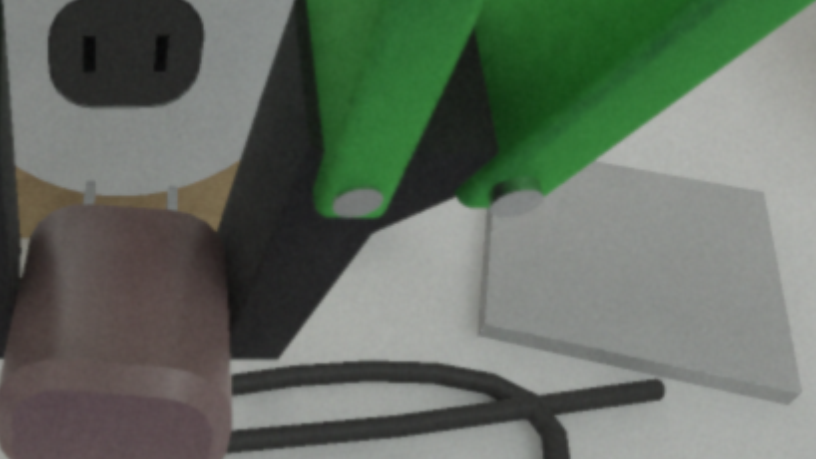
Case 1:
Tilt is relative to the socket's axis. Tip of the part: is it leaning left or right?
Right.

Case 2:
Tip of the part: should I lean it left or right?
Left.

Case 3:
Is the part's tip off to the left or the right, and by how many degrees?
The right, 5°

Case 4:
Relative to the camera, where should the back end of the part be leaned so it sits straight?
Away from the camera

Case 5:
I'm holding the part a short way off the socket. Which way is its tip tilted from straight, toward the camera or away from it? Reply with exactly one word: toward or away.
away

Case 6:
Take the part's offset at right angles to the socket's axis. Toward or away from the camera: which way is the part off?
Away from the camera

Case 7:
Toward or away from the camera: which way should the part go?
Toward the camera

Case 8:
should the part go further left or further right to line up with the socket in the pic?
further right

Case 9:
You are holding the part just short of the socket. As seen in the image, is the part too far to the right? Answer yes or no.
No
